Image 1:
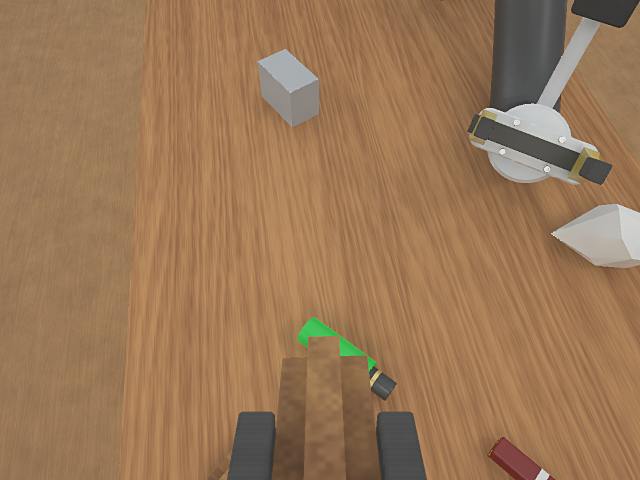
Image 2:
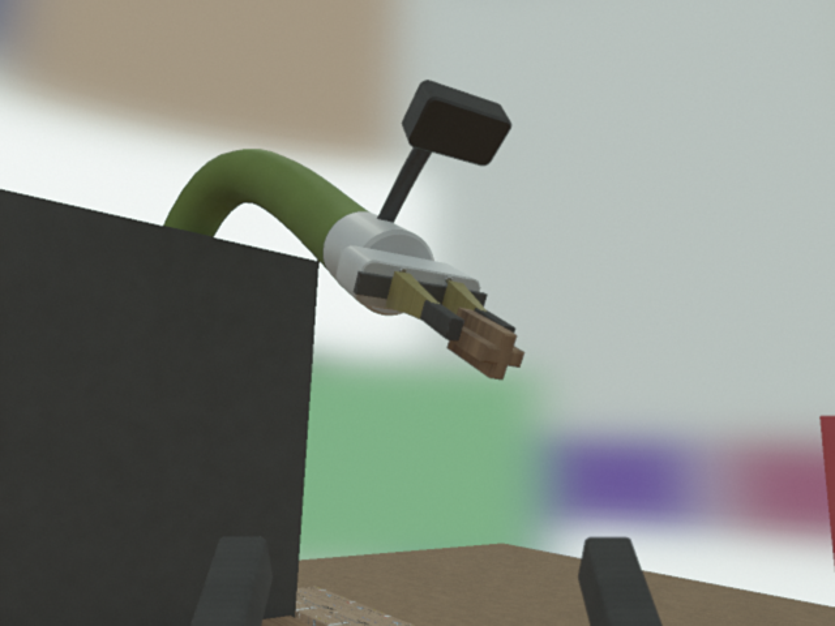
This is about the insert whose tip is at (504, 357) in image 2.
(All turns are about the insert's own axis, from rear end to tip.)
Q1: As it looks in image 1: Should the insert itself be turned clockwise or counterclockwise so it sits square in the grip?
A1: clockwise

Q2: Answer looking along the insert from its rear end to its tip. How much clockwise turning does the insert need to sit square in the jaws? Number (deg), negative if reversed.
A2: 3
